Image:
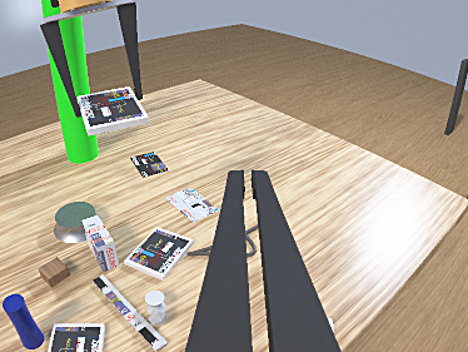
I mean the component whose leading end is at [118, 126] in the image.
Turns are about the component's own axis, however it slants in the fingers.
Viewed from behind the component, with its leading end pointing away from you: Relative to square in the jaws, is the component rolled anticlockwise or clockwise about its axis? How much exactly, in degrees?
5° anticlockwise

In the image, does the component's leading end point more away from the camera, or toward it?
Toward

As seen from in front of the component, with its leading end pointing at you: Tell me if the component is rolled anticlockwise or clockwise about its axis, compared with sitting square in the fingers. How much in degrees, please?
5° clockwise

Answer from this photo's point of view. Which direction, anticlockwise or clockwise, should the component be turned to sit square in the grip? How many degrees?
5° anticlockwise

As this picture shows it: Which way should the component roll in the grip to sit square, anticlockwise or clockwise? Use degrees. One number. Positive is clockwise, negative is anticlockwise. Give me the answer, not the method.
-5
